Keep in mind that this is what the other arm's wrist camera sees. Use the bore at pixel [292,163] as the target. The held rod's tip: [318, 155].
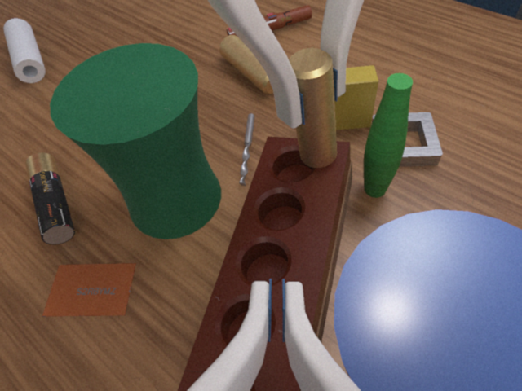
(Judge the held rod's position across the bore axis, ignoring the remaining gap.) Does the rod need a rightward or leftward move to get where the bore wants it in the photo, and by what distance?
Leftward, 14.7 mm
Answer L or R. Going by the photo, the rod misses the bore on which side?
R
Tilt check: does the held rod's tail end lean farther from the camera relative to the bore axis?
no
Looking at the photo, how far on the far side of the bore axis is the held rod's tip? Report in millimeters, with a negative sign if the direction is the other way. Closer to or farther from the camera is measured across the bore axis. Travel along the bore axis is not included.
1.4
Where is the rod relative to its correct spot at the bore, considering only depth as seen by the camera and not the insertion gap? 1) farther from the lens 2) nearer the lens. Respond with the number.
1
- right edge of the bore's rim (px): [313, 159]
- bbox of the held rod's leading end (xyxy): [304, 144, 333, 167]
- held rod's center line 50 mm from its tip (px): [311, 83]
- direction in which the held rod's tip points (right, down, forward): [0.18, 0.56, 0.81]
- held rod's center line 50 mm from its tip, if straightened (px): [310, 81]
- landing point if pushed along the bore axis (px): [318, 157]
